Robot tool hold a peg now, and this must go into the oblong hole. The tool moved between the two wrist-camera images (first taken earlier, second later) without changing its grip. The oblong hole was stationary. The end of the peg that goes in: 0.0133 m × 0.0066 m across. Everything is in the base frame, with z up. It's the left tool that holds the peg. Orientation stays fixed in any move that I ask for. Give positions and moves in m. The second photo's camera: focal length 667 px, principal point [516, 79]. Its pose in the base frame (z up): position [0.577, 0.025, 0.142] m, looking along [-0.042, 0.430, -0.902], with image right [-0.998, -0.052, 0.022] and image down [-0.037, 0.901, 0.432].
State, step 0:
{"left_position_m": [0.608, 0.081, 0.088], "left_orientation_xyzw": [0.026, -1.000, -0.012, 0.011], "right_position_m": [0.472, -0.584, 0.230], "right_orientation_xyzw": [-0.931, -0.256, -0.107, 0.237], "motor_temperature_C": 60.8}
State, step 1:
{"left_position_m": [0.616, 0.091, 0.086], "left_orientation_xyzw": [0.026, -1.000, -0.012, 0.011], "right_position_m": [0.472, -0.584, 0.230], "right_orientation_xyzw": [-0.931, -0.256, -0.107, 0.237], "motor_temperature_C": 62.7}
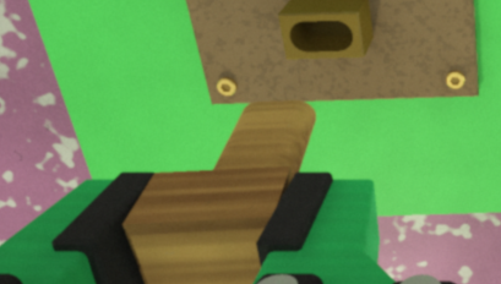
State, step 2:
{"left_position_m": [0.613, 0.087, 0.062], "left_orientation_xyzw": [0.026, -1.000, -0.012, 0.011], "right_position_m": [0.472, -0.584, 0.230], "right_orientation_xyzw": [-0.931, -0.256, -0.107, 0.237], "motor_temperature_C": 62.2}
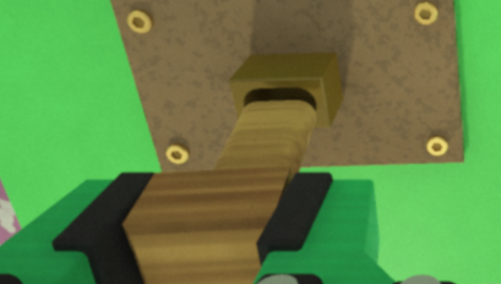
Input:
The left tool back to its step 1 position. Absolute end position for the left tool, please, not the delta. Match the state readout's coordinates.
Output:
[0.616, 0.091, 0.086]
